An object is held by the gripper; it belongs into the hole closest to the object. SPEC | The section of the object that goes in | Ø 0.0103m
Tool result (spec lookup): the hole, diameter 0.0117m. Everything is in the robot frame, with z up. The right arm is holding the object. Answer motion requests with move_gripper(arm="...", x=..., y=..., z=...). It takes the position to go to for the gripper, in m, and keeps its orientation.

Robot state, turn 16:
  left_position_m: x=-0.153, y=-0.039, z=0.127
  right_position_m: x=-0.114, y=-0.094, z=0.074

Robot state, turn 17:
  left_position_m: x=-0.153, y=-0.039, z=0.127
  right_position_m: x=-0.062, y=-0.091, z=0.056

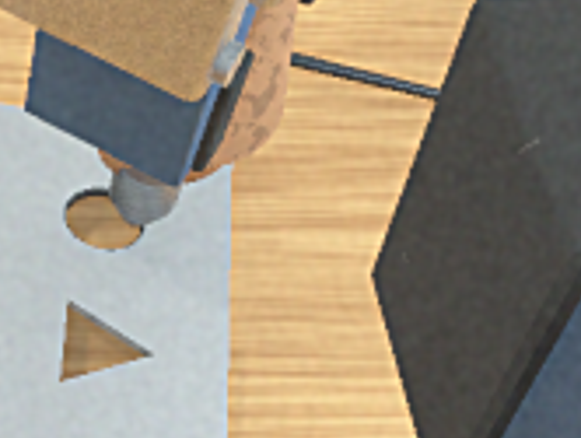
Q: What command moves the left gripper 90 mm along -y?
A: move_gripper(arm="left", x=-0.153, y=-0.129, z=0.127)

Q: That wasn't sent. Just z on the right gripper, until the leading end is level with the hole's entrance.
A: move_gripper(arm="right", x=-0.062, y=-0.091, z=0.054)

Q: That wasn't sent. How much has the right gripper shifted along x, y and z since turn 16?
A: x=0.052, y=0.003, z=-0.018
